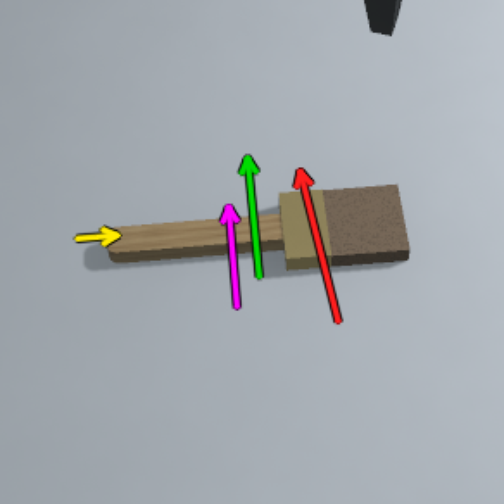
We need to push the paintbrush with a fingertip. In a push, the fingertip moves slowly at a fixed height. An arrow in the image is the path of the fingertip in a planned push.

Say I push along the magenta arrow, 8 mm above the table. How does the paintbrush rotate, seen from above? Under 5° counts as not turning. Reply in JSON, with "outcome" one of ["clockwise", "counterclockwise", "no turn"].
{"outcome": "clockwise"}
